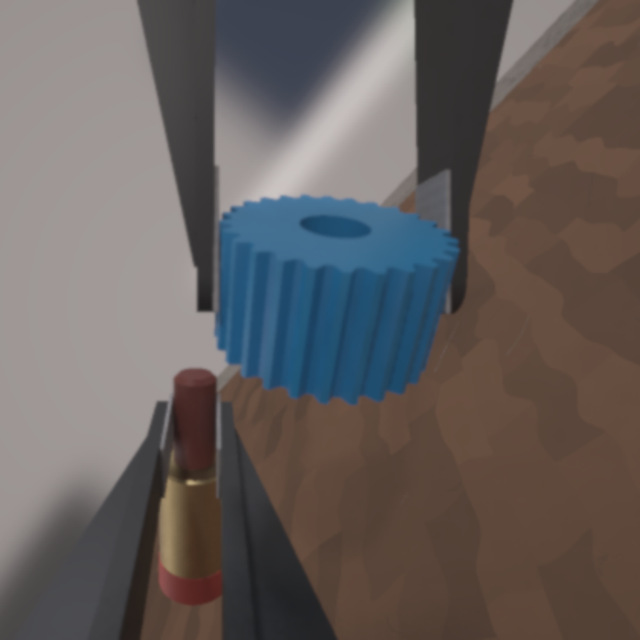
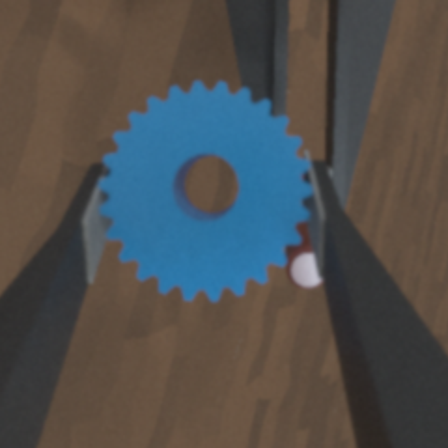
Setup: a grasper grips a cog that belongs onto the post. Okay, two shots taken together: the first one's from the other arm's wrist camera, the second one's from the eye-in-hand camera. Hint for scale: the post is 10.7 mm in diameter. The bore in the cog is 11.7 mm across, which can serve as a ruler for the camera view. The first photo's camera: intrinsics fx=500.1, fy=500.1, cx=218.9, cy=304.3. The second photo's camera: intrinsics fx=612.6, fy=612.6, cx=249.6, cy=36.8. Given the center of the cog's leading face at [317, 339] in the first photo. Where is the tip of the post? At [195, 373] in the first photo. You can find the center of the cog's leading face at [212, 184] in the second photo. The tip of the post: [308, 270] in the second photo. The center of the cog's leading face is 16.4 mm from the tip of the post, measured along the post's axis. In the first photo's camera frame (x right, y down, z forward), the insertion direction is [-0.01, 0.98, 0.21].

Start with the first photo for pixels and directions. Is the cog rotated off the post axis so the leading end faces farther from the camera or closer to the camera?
Farther
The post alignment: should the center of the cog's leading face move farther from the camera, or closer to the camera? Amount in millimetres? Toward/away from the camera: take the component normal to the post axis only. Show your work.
The first photo: leading end at [317, 339], post at [195, 373]
The second photo: leading end at [212, 184], post at [308, 270]
Let g be the gap along the axis, d the offset away from the first photo's camera, and s the offset to the right in the first photo
s ≈ 25.3 mm
In the first photo it looks 6.3 mm out along the axis: 0.94 g + 0.34 d - 0.04 s = 6.3
In the second photo it looks -21.6 mm out along the axis: 0.42 g + 0.84 d - 0.33 s = -21.6
Solving: g = 16.5 mm, d = -24.0 mm
So: Farther, 24.0 mm
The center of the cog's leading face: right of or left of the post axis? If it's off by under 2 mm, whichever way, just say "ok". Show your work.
Leading end at [317, 339], post at [195, 373]
Gap along the axis ≈ 16.4 mm
Pushed straight on, it lands at [312, 421]
Its miss has a component of 116.8 px right
Scale that way ≈ 4.62 px/mm
Offset = 116.8 / 4.62 = 25.3 mm
So: Right
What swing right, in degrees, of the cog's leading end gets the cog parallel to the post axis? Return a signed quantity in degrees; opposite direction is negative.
3
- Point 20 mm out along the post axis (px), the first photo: [195, 292]
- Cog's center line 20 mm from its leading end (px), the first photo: [333, 236]
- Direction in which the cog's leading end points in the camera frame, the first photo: [-0.05, 0.88, 0.46]
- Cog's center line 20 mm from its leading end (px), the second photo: [206, 186]
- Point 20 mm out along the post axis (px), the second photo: [320, 311]
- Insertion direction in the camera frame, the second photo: [-0.03, -0.06, 1.00]
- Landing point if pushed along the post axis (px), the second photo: [214, 163]
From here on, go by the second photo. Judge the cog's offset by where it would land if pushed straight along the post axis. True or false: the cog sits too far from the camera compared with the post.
False
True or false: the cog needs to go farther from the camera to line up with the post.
True
